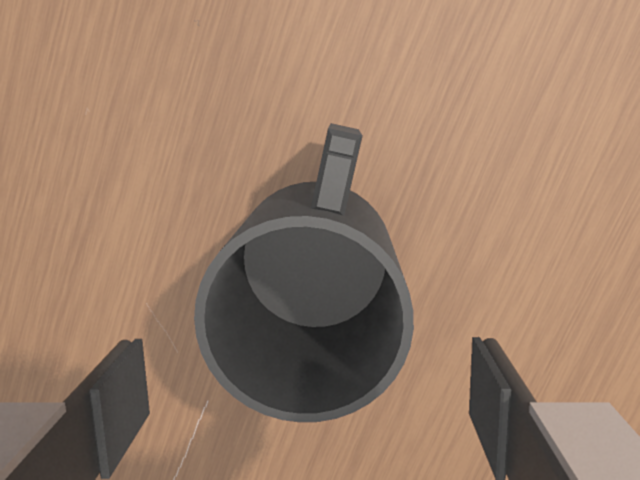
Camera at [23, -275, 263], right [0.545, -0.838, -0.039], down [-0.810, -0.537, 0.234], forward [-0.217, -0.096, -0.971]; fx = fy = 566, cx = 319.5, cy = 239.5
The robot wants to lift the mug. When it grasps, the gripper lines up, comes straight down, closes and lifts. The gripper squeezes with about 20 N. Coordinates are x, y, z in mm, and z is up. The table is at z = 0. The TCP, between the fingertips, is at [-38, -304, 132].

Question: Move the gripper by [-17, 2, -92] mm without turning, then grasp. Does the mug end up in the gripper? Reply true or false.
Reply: false
